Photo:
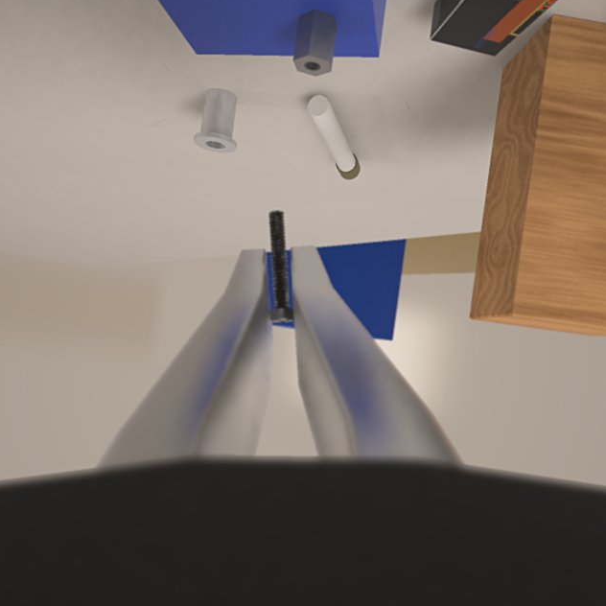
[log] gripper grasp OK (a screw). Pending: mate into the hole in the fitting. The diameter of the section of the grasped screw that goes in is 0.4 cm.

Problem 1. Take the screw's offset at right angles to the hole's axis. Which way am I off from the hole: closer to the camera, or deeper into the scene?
Closer to the camera.
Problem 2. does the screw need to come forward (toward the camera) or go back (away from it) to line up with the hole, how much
back, 4.7 mm
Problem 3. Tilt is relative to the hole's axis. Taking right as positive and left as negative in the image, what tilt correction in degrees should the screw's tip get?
11°
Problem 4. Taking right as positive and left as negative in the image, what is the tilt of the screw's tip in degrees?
-11°
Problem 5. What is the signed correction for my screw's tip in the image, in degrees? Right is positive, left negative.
11°
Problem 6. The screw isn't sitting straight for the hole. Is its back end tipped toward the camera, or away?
Toward
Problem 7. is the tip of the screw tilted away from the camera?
yes
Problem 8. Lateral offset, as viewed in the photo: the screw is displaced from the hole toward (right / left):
Left
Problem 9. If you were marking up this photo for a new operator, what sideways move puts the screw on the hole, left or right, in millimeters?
Right, 4.2 mm
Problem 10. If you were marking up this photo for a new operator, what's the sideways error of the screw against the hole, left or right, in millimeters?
Left, 4.2 mm
